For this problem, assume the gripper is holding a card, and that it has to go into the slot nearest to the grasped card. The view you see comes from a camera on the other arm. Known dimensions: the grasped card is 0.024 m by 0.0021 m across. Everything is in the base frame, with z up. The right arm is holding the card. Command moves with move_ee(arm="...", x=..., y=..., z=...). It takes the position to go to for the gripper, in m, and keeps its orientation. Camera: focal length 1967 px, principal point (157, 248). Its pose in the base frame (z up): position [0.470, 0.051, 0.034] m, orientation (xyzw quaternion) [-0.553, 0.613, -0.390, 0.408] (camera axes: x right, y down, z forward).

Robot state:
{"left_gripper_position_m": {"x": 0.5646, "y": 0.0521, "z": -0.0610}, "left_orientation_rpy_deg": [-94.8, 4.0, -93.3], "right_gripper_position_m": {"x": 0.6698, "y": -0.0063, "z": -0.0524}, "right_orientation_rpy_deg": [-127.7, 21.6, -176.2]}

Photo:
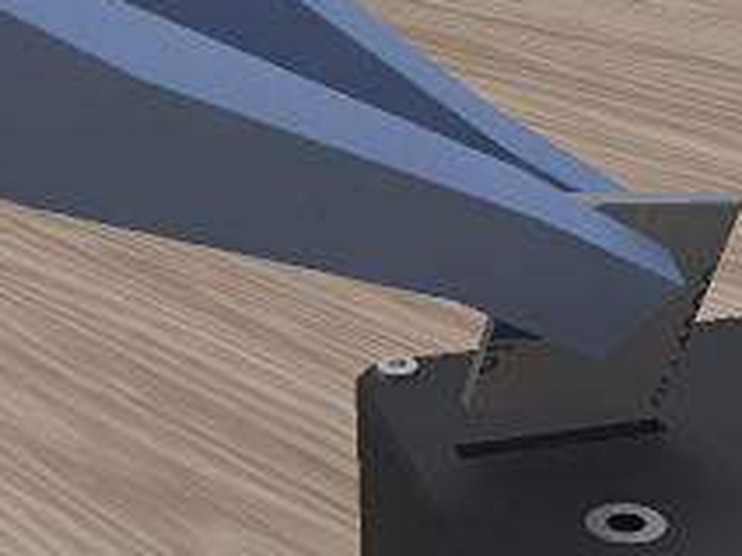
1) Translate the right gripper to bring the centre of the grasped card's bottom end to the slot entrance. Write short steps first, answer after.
Now at {"x": 0.6698, "y": -0.0063, "z": -0.0524}
Move by {"x": 0.0005, "y": -0.0001, "z": -0.0050}
x: 0.6698 + 0.0005 = 0.6703
y: -0.0063 - 0.0001 = -0.0064
z: -0.0524 - 0.0050 = -0.0574
Final answer: move_ee(arm="right", x=0.6703, y=-0.0064, z=-0.0574)
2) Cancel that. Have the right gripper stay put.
move_ee(arm="right", x=0.6698, y=-0.0063, z=-0.0524)
